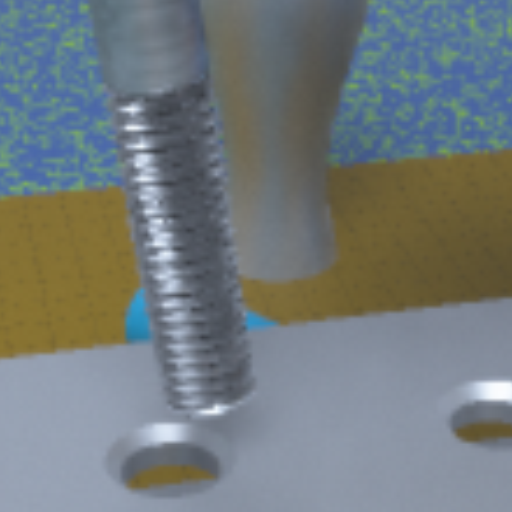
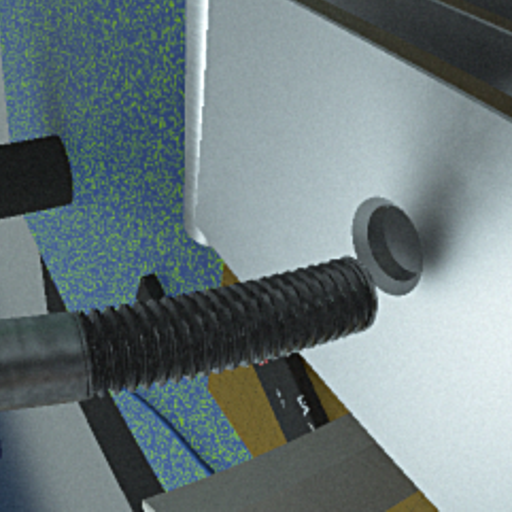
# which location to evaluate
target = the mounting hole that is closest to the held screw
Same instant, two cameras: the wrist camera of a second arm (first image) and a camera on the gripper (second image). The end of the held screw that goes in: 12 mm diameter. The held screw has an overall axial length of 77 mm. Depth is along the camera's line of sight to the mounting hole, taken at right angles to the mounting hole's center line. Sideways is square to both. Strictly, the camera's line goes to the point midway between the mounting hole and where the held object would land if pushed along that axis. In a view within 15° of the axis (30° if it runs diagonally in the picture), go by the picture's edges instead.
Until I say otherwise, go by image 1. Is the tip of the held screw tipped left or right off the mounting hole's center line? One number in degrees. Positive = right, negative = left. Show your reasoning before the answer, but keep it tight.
Tip at (209, 392)
30 mm back along its center line: (171, 161)
If it were straight, that would be at (201, 162)
The difference has a component of 30.3 px left
At about 9.02 px/mm, that's 30.3 / 9.02 = 3.4 mm
Its tail end leans asin(3.4 / 30) = 7° that way, so its tip points right
=> 7
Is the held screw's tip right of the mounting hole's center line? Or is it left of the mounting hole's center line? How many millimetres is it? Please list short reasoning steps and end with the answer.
Tip at (209, 392), mounting hole at (170, 459)
Gap along the axis ≈ 9.9 mm
Pushed straight in, it lands at (211, 458)
Its miss has a component of 40.9 px right
Scale that way ≈ 7.8 px/mm
Offset = 40.9 / 7.8 = 5.2 mm
=> Right, 5.2 mm
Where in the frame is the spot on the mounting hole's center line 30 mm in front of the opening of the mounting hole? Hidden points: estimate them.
(158, 244)
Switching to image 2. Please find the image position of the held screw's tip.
(355, 293)
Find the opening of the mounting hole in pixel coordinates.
(385, 247)
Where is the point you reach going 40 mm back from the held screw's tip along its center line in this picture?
(79, 355)
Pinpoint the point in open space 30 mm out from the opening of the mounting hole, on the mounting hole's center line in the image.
(217, 312)
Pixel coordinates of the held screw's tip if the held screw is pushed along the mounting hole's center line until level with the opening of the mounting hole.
(405, 270)
